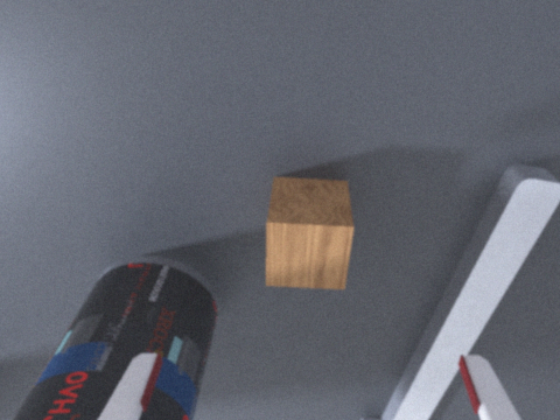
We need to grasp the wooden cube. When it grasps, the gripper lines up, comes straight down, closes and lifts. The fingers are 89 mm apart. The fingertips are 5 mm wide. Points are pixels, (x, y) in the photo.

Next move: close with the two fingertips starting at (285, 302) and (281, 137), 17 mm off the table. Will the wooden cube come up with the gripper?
Yes.
